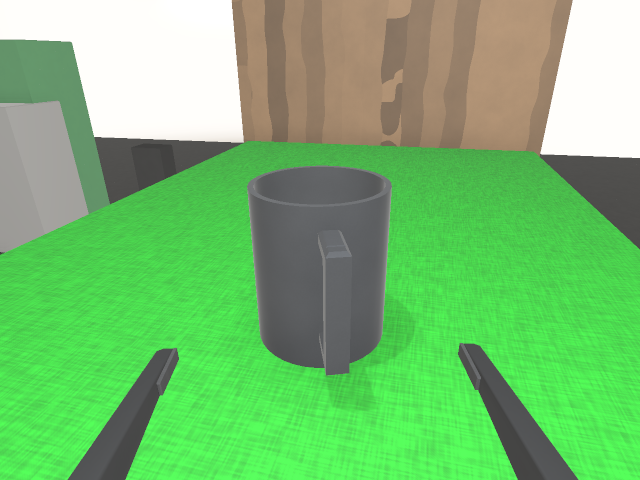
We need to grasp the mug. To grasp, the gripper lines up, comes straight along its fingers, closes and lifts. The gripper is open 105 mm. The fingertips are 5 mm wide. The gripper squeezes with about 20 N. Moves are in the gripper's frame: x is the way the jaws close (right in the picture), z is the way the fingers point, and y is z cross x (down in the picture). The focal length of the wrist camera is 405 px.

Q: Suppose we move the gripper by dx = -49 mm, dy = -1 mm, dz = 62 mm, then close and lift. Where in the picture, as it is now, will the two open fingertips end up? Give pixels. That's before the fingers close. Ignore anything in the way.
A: (118, 272) and (324, 269)

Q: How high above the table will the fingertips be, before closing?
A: 67 mm

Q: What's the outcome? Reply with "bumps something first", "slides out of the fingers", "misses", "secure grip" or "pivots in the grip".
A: bumps something first

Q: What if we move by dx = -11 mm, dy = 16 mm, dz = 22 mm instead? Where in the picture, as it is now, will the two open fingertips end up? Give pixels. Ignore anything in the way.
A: (173, 349) and (412, 345)

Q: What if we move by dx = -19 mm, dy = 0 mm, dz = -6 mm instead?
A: (120, 365) and (411, 360)

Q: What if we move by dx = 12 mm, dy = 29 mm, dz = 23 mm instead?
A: (229, 370) and (460, 366)

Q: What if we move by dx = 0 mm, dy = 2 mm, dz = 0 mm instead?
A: (179, 357) and (457, 352)

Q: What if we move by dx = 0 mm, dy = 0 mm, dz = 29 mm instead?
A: (198, 309) and (436, 305)

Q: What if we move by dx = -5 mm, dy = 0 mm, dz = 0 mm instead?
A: (166, 354) and (446, 349)
